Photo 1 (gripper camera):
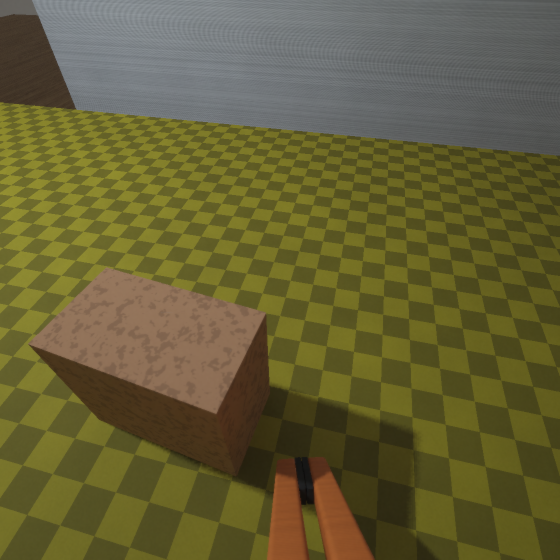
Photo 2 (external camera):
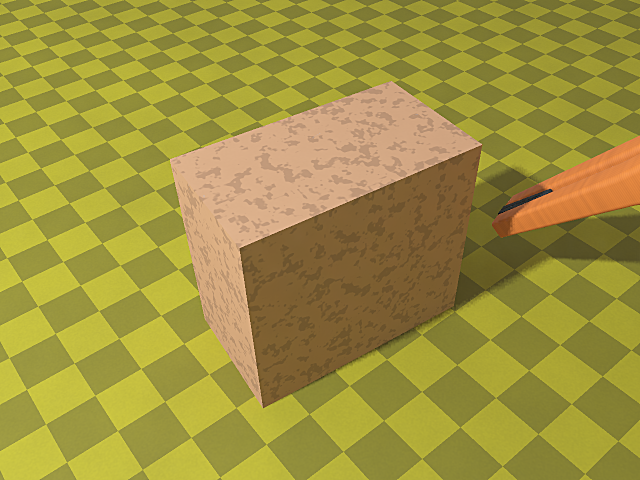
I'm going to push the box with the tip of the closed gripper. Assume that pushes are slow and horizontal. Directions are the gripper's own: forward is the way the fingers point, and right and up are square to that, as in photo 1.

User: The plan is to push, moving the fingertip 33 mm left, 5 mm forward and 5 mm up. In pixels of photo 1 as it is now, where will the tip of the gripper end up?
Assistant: [217, 450]

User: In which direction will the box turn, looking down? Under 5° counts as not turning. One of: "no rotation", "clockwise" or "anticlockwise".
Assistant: clockwise

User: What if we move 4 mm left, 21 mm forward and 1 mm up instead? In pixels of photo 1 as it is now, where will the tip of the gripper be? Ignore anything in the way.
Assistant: [287, 436]

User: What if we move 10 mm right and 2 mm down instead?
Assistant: [326, 467]

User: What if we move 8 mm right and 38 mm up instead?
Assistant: [318, 365]

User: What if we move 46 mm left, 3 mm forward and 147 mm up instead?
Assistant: [167, 87]

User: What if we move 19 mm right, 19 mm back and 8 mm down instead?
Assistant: [365, 515]

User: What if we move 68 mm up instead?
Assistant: [294, 289]

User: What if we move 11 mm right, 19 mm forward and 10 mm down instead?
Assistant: [322, 462]
